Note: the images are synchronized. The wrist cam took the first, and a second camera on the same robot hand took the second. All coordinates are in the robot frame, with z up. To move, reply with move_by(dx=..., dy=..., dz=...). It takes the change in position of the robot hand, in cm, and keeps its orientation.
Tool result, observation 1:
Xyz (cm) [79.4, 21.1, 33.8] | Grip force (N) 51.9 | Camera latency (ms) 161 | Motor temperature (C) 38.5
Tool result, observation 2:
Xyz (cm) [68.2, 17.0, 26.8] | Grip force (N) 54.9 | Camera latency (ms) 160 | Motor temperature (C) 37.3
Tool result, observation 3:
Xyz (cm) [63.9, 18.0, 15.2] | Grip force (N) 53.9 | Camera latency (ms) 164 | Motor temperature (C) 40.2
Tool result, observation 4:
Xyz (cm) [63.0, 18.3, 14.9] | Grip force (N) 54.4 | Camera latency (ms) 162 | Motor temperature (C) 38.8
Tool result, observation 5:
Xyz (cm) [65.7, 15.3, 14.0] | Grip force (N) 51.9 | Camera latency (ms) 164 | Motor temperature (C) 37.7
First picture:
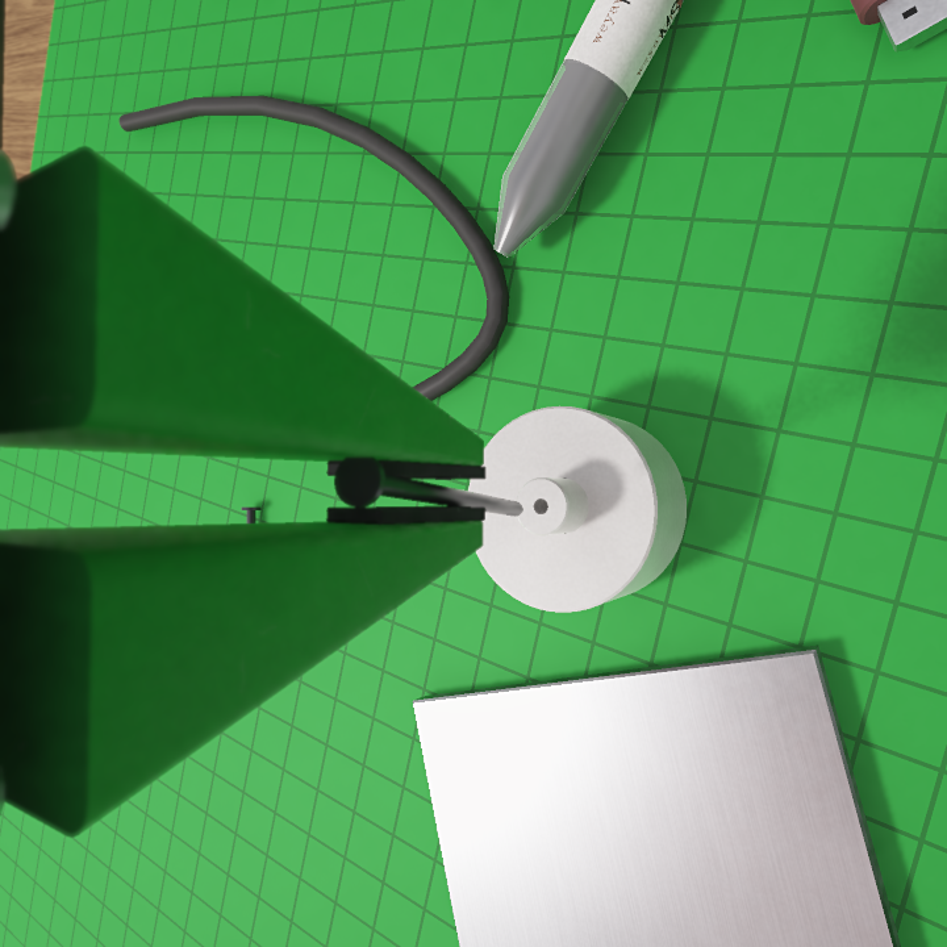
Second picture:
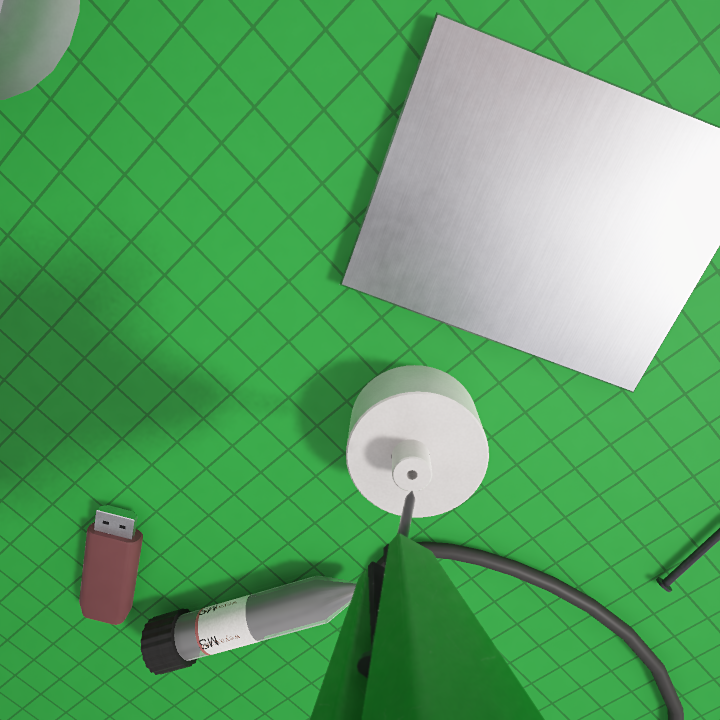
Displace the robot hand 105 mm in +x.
move_by(dx=10.5, dy=0.0, dz=0.0)
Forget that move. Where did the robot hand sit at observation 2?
[68.2, 17.0, 26.8]
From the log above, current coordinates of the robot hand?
[65.7, 15.3, 14.0]
